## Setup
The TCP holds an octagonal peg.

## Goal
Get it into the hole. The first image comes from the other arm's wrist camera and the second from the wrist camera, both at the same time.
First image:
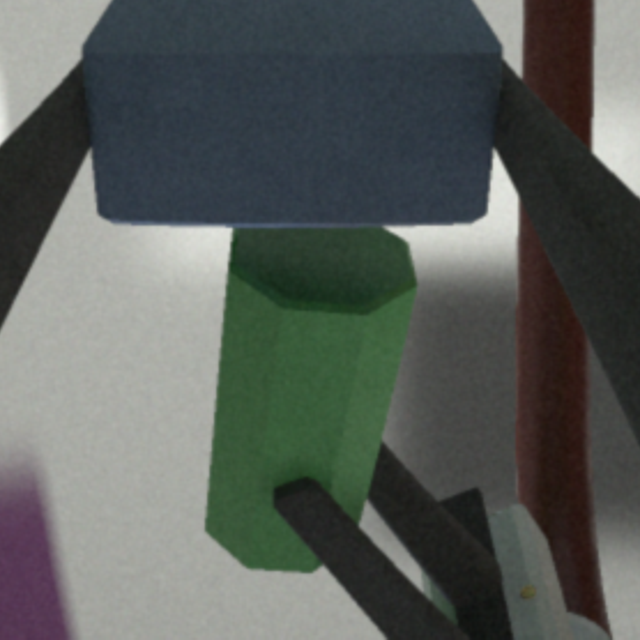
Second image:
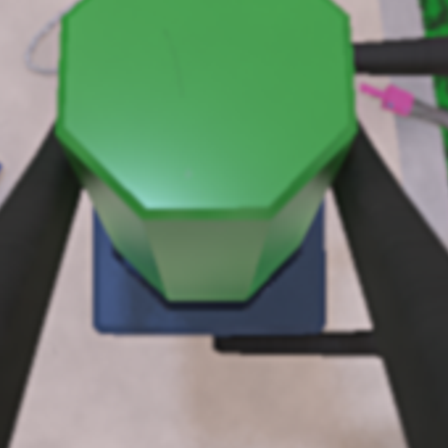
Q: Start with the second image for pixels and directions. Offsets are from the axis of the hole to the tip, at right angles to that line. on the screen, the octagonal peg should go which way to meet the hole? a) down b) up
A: b
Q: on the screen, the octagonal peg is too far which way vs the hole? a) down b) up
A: a
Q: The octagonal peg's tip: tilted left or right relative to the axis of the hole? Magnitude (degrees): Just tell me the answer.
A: 0°
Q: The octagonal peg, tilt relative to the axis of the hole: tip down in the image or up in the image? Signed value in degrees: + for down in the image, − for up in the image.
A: 6
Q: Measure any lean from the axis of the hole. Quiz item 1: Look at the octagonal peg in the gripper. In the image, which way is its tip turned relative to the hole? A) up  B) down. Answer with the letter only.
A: B
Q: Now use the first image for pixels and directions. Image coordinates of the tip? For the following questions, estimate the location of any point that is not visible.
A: (323, 251)
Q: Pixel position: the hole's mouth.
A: (321, 157)
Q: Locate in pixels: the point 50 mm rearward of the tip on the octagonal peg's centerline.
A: (294, 434)
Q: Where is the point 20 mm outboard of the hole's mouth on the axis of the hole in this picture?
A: (319, 250)
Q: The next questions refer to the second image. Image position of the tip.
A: (206, 210)
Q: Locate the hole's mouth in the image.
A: (206, 216)
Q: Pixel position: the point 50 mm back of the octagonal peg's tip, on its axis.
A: (206, 140)
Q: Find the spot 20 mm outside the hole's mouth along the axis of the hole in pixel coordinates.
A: (206, 207)
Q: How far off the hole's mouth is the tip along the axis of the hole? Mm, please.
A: 20 mm
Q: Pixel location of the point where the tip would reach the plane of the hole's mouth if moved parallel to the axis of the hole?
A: (206, 219)
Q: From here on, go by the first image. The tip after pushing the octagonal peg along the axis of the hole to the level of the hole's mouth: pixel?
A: (324, 158)
